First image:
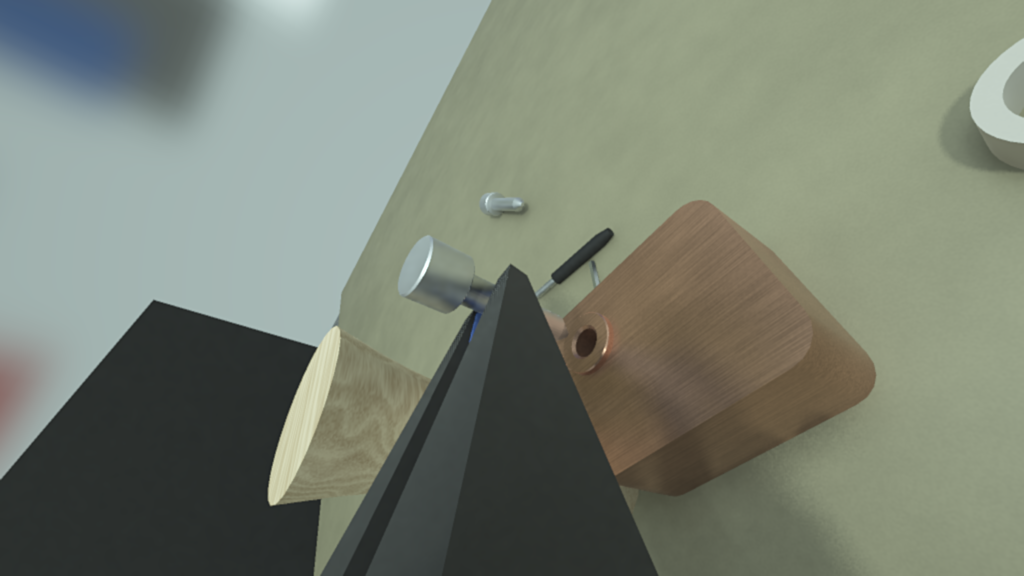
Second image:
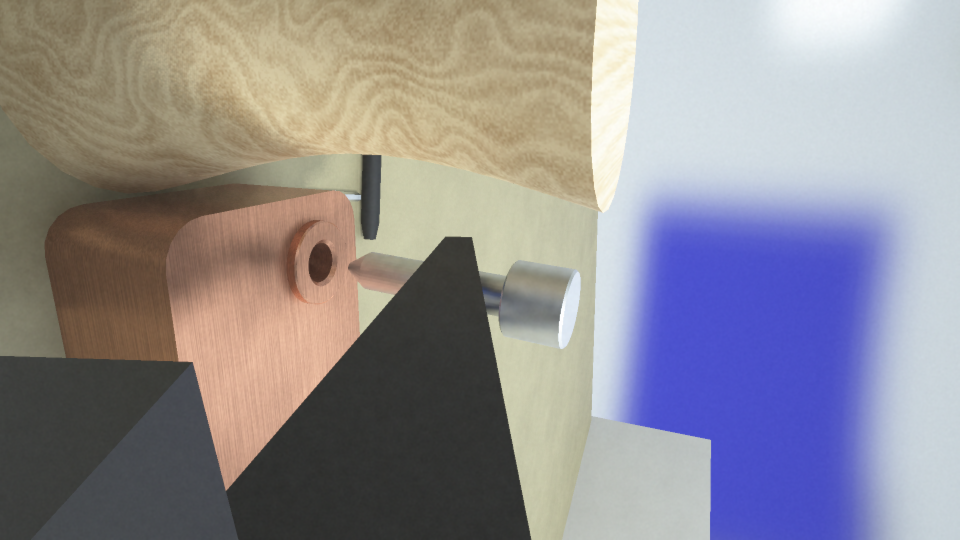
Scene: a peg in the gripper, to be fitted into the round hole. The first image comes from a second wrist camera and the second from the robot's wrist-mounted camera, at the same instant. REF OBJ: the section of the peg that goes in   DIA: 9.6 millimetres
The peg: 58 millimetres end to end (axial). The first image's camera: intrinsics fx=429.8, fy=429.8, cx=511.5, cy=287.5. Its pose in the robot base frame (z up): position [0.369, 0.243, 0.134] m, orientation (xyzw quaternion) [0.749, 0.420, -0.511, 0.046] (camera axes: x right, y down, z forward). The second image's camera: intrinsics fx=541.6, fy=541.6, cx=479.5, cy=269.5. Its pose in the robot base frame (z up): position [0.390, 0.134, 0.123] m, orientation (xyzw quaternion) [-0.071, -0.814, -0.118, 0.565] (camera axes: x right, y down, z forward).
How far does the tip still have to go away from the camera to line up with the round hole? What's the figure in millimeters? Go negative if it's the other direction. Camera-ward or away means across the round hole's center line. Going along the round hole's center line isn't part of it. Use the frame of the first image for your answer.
0.2
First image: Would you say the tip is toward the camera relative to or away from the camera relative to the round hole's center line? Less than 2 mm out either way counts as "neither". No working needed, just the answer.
neither
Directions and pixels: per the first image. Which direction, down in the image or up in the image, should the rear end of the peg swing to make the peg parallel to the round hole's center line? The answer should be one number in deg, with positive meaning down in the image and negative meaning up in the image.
2
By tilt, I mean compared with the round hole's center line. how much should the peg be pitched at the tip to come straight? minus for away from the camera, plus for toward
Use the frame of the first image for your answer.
+3°
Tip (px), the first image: x=565, y=334
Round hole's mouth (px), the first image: x=584, y=341
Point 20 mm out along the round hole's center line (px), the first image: x=539, y=323
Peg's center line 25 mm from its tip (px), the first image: x=508, y=308
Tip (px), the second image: x=351, y=266
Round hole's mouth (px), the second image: x=323, y=262
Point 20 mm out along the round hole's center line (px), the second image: x=390, y=271
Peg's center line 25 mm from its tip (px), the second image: x=438, y=283
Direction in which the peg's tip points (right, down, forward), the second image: [-0.93, -0.17, 0.34]
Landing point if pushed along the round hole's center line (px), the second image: x=322, y=263
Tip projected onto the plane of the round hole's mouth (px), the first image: x=584, y=342
